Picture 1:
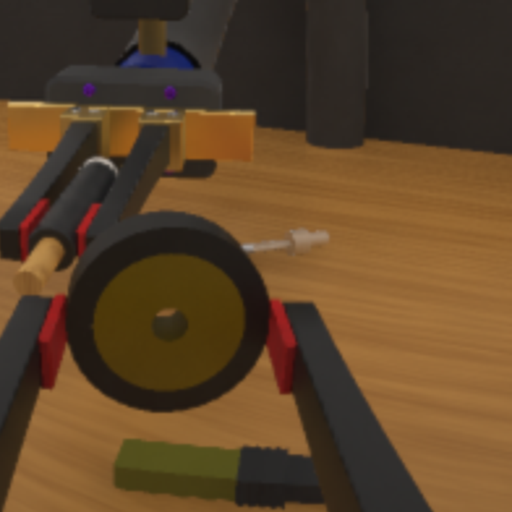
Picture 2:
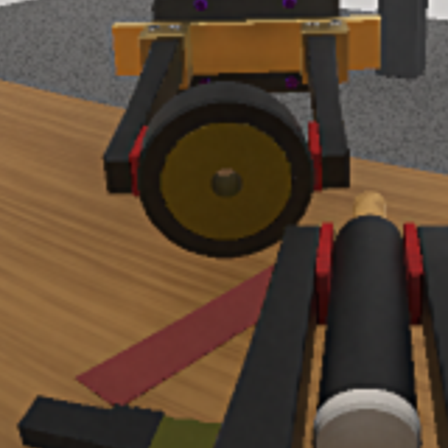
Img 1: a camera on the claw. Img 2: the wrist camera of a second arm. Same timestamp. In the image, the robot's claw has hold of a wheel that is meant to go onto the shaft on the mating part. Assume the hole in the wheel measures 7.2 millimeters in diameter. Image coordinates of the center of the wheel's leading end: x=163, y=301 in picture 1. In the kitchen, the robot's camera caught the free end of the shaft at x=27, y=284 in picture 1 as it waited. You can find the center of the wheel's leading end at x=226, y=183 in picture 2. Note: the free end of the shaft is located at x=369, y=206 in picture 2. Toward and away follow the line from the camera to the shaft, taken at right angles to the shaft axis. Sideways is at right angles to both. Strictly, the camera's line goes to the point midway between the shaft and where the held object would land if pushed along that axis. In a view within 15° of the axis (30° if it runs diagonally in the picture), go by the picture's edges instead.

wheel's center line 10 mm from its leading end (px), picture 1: x=168, y=321
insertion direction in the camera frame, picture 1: [0.10, -0.26, 0.96]
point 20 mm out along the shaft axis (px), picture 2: x=370, y=174
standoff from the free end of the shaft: 6.5 mm
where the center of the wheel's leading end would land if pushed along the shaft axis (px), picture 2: x=221, y=194
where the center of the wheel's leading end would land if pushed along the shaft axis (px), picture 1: x=167, y=287
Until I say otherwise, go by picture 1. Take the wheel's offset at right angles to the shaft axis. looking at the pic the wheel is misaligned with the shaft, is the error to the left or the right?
to the right
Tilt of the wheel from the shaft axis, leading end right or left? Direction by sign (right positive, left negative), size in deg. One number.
-10
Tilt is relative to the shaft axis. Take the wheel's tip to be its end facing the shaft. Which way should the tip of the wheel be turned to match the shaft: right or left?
Right
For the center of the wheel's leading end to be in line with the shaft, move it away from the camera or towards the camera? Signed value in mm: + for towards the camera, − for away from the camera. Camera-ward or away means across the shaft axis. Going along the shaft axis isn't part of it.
-15.0
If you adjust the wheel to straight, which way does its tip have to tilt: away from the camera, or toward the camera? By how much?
Toward the camera, 11 degrees
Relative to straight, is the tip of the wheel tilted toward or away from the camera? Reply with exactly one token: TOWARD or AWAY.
AWAY
